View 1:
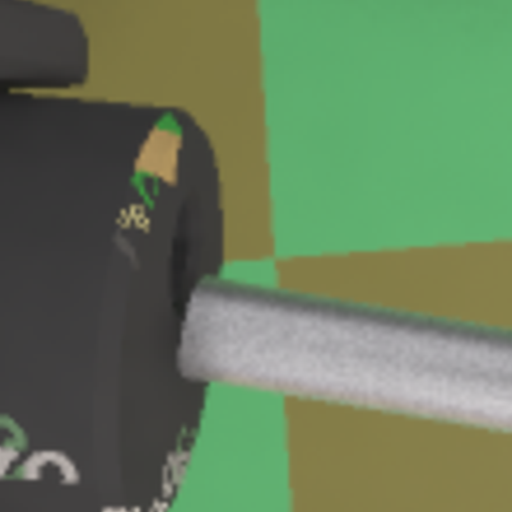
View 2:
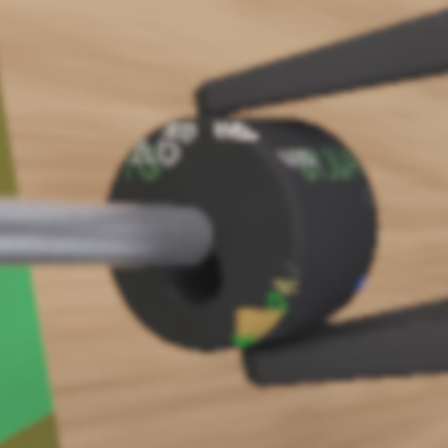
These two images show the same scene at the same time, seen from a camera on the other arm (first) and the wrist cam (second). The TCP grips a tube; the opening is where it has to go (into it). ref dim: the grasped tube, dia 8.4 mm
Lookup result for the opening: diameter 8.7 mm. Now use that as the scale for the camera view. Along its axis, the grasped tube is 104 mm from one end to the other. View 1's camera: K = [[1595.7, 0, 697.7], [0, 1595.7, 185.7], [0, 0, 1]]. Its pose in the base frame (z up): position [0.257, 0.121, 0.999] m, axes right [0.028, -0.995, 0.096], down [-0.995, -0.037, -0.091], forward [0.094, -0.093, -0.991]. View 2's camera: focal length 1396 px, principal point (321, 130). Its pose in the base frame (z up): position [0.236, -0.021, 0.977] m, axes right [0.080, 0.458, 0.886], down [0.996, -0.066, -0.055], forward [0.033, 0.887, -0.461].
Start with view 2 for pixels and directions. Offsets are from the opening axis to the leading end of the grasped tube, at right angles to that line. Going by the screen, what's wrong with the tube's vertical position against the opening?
It's high
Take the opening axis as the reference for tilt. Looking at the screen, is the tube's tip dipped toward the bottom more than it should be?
Yes
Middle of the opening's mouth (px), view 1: (186, 252)
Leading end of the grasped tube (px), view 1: (196, 326)
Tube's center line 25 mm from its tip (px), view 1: (499, 378)
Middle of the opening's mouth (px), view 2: (193, 276)
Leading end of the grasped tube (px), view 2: (187, 236)
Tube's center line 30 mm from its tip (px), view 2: (60, 233)
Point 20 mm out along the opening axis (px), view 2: (112, 291)
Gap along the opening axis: 1.5 mm
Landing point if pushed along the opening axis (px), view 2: (192, 235)
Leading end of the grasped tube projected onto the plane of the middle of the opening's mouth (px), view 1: (177, 324)
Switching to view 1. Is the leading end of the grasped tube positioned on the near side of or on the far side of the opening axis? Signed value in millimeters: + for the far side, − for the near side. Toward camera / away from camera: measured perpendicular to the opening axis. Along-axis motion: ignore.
-0.2
